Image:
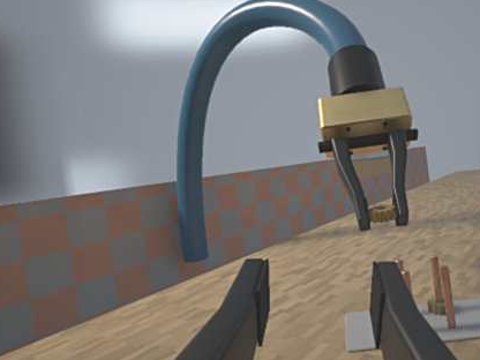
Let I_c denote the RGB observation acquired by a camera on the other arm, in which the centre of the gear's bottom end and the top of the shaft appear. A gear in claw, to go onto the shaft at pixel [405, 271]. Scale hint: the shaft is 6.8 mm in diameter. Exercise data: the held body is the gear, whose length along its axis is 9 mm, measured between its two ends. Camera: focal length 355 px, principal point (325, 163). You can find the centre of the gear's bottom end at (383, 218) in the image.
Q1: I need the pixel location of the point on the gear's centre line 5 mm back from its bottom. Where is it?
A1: (382, 212)

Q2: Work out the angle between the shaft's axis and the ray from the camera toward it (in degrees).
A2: 71°

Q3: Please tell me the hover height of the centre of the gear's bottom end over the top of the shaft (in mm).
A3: 46 mm

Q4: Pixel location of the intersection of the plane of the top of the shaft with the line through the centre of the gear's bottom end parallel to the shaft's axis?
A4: (390, 275)

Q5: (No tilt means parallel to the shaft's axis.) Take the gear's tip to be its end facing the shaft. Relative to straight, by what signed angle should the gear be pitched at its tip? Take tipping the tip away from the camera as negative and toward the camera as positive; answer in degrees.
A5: +6°

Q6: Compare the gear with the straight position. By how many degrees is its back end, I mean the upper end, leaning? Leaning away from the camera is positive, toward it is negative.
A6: -6°

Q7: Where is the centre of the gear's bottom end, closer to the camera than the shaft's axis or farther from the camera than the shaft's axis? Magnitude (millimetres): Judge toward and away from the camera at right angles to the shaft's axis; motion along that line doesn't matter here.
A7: Hard to tell from this view: probably between 11 mm closer and 1 mm farther. A closer look or another angle would help.

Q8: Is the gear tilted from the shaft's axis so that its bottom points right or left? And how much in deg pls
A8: right, 2°

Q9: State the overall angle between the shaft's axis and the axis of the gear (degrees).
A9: 7°
